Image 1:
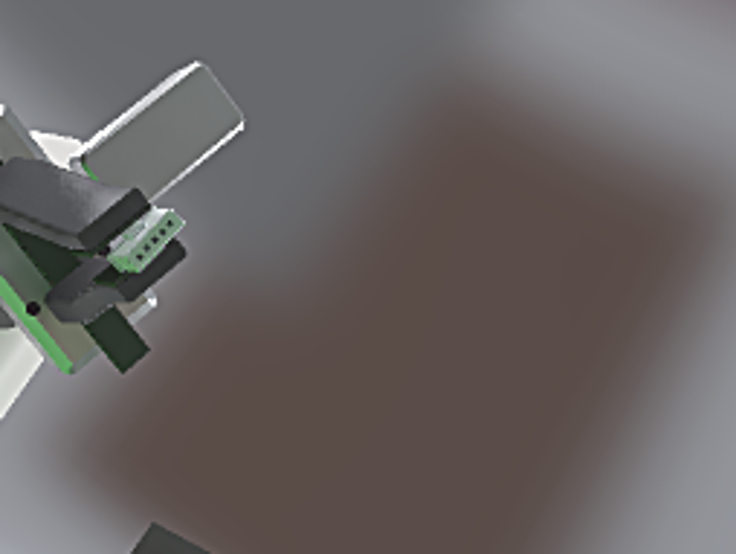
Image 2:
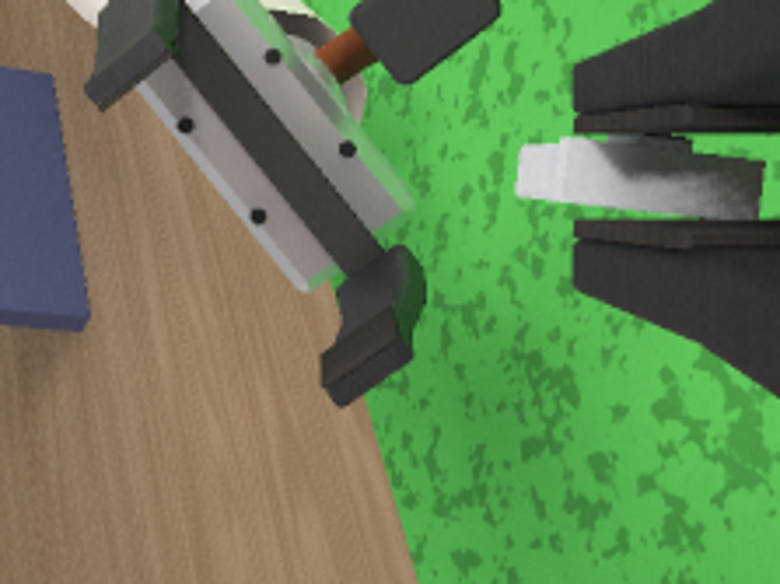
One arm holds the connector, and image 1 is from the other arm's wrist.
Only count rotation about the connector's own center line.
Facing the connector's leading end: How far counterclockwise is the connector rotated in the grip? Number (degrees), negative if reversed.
+7

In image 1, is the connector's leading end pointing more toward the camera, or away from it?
toward
